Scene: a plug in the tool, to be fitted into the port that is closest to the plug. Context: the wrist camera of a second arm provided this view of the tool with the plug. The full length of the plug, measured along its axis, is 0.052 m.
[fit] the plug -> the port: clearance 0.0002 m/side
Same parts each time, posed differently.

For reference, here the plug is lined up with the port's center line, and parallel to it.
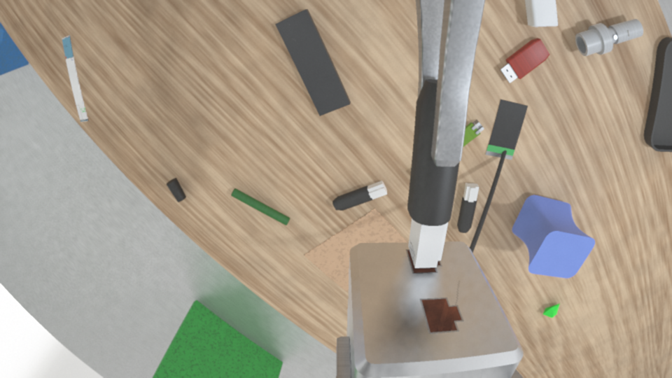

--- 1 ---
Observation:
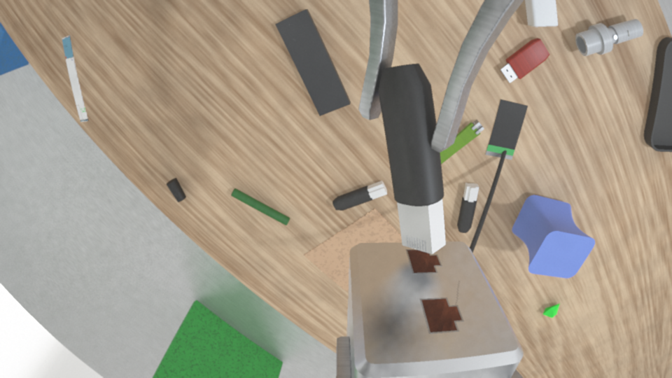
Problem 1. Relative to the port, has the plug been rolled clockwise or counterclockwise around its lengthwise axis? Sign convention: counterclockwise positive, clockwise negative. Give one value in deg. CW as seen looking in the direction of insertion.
38.9
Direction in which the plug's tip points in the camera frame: [0.18, 0.95, 0.26]

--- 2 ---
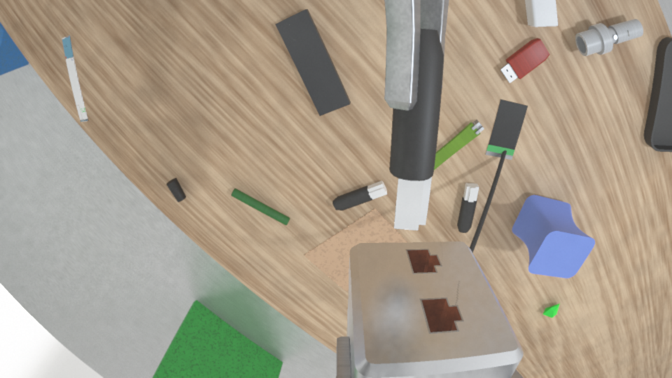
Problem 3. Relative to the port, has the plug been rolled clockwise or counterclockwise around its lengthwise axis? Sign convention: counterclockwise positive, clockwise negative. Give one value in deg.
-10.4
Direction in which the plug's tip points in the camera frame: [0.00, 0.91, 0.42]

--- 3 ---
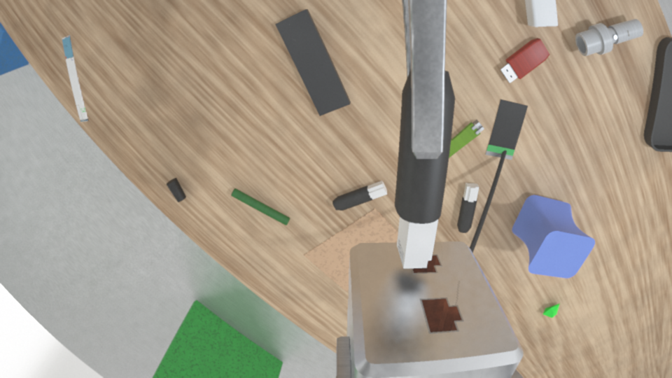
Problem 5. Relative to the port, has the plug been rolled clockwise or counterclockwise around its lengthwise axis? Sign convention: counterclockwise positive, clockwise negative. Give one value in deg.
1.0
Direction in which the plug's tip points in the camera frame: [0.00, 0.91, 0.41]

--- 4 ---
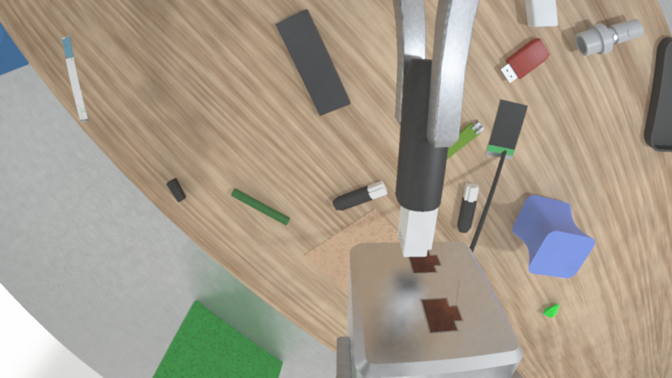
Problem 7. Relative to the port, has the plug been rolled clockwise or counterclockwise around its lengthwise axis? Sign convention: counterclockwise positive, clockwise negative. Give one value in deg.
-0.3
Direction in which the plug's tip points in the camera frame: [-0.01, 0.91, 0.42]

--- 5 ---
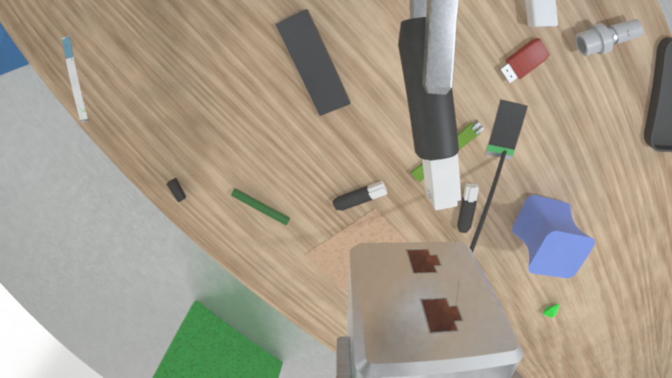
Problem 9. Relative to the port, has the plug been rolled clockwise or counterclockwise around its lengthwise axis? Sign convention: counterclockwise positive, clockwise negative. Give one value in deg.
0.0
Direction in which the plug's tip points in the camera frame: [0.19, 0.92, 0.34]

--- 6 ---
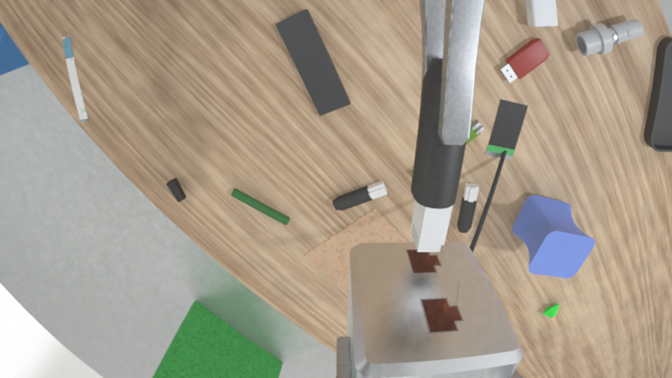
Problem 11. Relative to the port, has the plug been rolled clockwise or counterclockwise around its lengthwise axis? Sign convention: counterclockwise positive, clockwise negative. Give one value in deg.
0.0
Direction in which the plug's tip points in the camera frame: [-0.02, 0.89, 0.45]

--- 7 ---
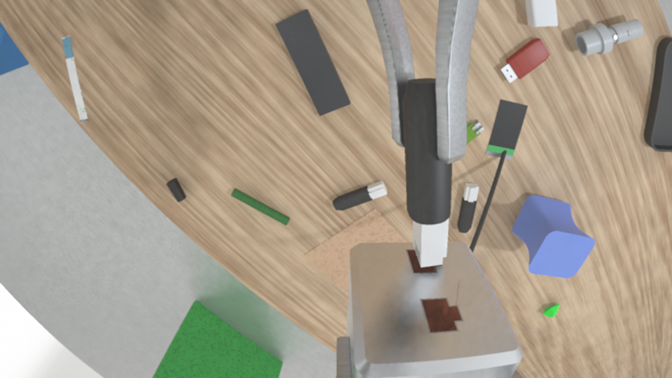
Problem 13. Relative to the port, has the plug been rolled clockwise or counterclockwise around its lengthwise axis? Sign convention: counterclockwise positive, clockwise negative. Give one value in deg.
0.9
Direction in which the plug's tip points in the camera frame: [0.11, 0.91, 0.41]
